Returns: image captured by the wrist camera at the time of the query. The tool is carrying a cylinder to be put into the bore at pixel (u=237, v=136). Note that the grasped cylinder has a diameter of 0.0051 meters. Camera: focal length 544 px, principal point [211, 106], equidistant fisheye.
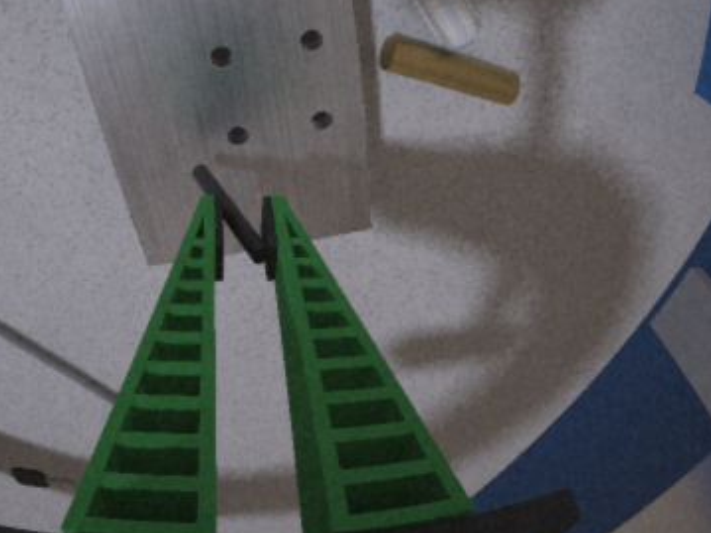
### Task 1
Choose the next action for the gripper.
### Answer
Tilt the cylinder's tail end 22 degrees to the left, pivoting on its tip. Move the cylinder 12 mm to the right and 5 mm nearer to the camera. Then guide it straight in.

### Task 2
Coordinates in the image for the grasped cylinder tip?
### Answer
[200, 172]

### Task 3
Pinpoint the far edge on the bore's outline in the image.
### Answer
[237, 145]

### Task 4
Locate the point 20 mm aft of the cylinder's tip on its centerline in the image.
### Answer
[226, 208]

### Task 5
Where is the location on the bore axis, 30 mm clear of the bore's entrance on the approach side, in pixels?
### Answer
[242, 190]

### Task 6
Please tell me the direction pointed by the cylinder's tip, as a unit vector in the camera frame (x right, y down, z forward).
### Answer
[-0.37, -0.39, 0.84]

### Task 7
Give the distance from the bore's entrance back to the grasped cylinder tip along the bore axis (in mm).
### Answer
12

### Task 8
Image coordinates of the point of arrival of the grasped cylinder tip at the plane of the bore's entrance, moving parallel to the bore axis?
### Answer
[200, 152]

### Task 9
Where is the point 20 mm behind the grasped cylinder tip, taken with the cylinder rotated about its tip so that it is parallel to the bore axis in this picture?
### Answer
[198, 211]
